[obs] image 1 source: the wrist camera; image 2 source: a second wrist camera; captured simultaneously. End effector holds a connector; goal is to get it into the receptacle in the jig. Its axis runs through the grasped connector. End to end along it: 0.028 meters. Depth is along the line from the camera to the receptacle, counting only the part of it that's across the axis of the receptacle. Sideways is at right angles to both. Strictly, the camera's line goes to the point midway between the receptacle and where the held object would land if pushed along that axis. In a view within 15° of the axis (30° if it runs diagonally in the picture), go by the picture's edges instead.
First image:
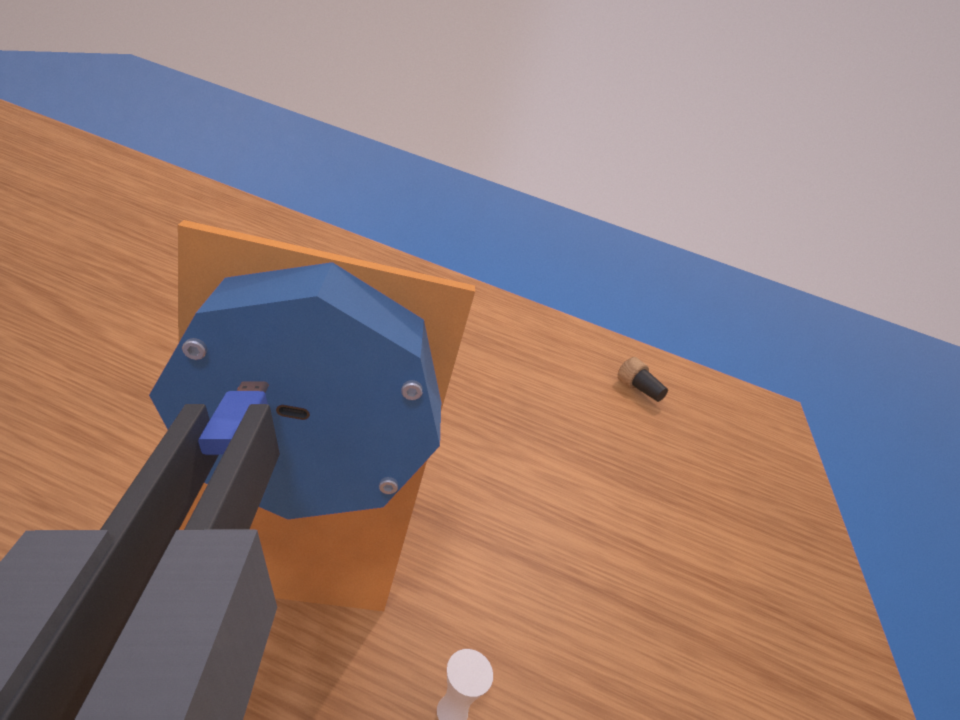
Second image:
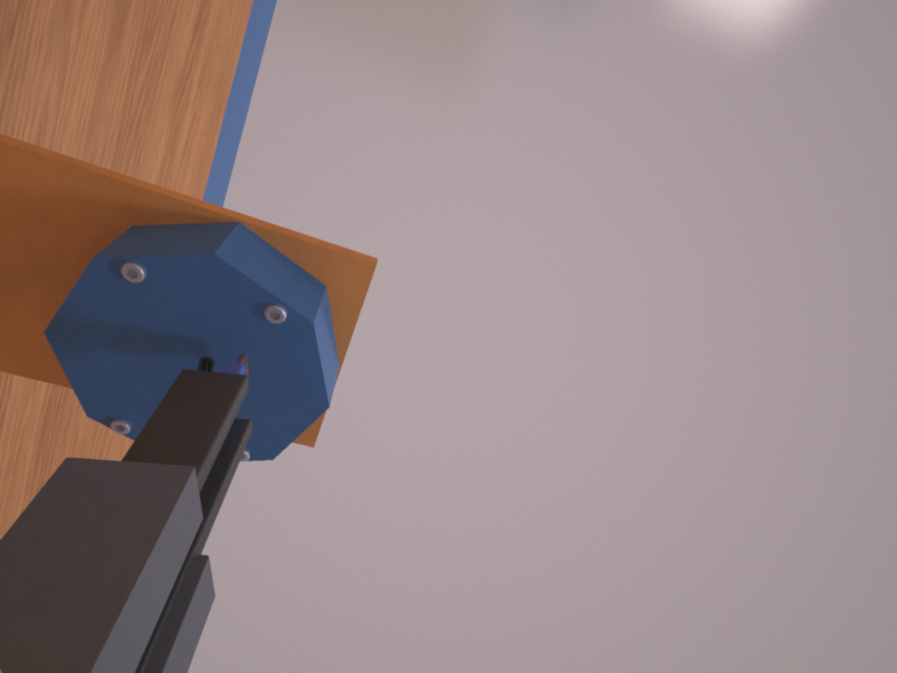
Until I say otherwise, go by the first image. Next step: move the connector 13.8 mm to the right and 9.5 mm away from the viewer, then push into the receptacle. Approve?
No. Turn the connector 13° clockwise, as seen from its rear end. Then make that move, and slide it straight in.
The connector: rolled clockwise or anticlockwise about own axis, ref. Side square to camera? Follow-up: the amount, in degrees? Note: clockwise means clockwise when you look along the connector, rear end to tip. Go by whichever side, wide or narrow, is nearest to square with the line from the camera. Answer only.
Anticlockwise, 32°
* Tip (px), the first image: (255, 384)
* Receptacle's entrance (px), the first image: (293, 412)
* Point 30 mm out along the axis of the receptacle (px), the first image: (267, 477)
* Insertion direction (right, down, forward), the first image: [-0.04, -0.52, 0.85]
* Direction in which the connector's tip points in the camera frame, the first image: [-0.03, -0.53, 0.85]
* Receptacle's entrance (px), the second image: (205, 368)
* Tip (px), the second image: (244, 363)
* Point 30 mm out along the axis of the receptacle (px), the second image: (169, 430)
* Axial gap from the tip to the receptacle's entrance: 5.5 mm
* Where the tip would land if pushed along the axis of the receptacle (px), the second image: (249, 353)
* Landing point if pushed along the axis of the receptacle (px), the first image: (260, 374)
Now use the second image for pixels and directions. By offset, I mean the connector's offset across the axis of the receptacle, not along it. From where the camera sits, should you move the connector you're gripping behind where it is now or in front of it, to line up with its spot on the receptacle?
Behind
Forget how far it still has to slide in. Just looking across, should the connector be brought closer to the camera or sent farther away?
farther away
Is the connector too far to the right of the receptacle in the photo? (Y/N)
Y
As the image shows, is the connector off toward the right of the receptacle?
Yes
